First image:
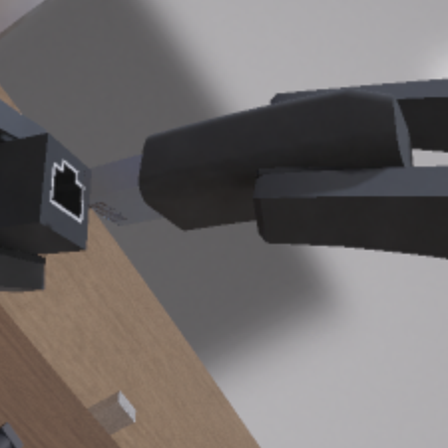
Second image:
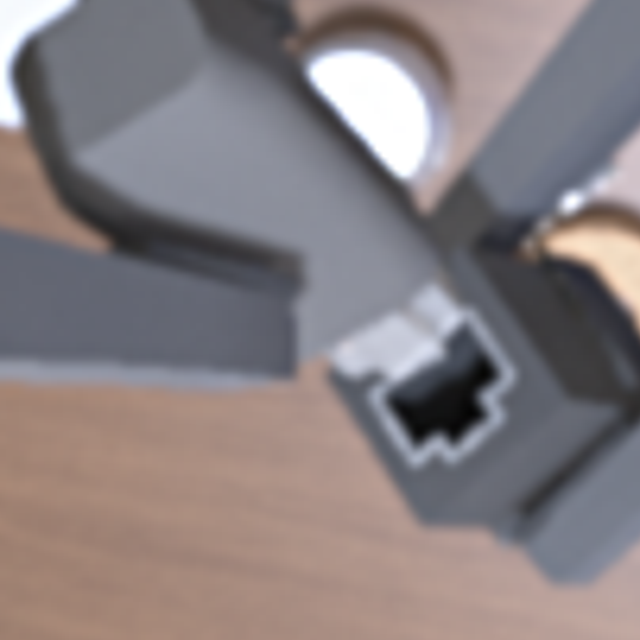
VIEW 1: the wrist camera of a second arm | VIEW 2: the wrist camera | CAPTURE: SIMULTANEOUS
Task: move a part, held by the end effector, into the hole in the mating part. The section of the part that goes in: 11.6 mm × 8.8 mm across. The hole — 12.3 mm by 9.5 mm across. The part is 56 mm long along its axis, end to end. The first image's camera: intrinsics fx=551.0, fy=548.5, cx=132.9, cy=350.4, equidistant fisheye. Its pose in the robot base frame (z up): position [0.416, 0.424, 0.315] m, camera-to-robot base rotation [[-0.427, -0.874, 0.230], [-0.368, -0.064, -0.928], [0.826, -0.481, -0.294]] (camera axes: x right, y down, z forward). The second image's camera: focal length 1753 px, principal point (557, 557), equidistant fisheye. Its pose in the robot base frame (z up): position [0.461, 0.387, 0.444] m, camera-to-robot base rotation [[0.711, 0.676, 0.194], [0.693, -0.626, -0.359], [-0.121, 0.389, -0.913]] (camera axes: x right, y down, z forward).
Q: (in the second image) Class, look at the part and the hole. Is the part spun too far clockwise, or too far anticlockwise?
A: clockwise
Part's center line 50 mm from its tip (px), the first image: (367, 148)
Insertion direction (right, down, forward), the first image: [-0.93, 0.00, 0.37]
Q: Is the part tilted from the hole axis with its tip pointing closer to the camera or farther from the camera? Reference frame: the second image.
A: Farther
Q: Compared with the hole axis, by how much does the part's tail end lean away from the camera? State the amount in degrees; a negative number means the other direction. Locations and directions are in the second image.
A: -10
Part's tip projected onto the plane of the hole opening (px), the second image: (450, 327)
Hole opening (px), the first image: (68, 193)
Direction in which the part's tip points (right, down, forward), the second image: [0.24, 0.17, 0.96]
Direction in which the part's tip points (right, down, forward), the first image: [-0.79, 0.01, 0.61]
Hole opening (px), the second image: (441, 386)
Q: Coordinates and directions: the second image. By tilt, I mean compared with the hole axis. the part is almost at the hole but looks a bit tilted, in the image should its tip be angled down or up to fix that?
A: its tip should be angled up.
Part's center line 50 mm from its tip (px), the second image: (143, 94)
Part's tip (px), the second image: (396, 317)
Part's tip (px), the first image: (101, 198)
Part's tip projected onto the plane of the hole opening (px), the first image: (56, 204)
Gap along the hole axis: 9.6 mm
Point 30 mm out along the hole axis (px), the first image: (212, 177)
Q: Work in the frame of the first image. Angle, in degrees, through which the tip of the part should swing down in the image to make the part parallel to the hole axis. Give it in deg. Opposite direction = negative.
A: -5
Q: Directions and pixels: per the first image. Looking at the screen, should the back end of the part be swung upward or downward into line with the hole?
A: downward
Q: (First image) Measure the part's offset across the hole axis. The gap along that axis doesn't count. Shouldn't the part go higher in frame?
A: Yes
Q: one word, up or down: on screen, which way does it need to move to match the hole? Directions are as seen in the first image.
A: up
